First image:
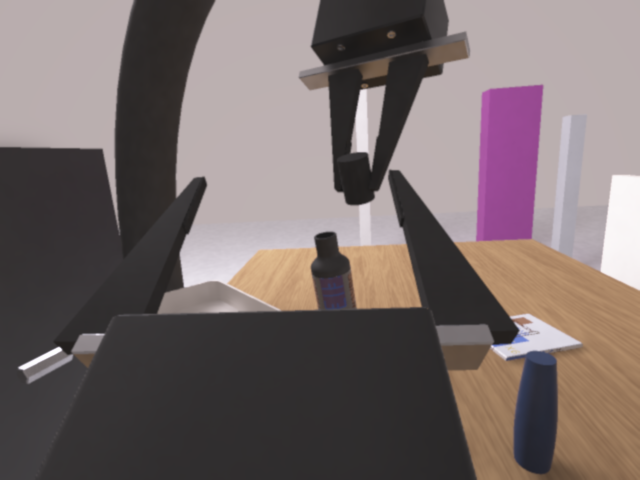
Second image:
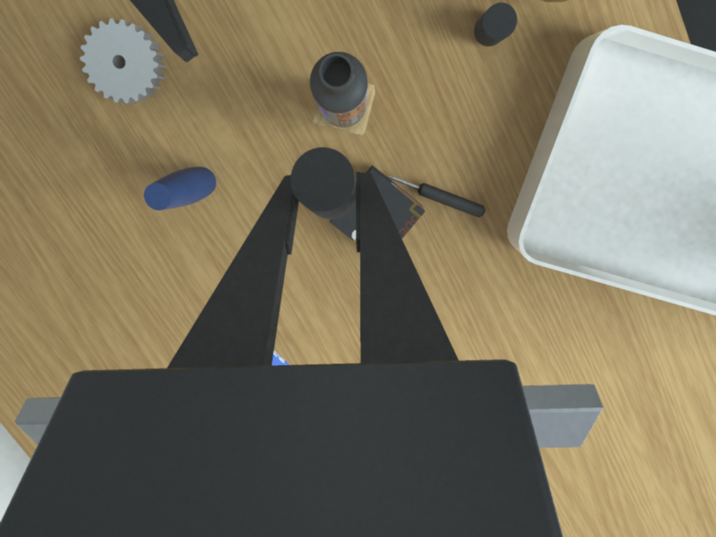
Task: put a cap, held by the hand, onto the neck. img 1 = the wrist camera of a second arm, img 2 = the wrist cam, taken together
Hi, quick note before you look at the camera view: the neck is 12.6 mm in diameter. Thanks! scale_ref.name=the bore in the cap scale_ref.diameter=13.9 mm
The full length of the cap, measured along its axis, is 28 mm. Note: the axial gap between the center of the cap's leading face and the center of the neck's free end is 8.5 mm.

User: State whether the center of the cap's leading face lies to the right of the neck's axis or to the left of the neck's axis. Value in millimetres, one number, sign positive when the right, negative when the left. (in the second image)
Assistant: -2

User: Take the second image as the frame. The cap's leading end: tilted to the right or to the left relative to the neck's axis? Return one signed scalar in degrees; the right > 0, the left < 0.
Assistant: 1

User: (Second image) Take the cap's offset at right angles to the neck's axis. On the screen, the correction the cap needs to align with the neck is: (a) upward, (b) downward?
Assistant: (a) upward

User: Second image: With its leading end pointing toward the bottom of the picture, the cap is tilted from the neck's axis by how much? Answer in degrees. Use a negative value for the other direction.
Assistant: 8
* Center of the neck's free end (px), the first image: [325, 235]
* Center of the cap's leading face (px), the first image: [360, 199]
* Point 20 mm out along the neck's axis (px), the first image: [319, 199]
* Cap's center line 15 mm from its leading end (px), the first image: [356, 177]
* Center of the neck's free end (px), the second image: [336, 71]
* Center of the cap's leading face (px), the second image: [330, 192]
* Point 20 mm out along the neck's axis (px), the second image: [333, 56]
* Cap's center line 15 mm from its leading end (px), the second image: [326, 185]
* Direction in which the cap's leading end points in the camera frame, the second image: [0.03, -0.01, 1.00]
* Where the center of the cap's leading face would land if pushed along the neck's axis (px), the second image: [332, 192]
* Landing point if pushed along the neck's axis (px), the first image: [361, 212]

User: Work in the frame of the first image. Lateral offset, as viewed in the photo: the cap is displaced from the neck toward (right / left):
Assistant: Right
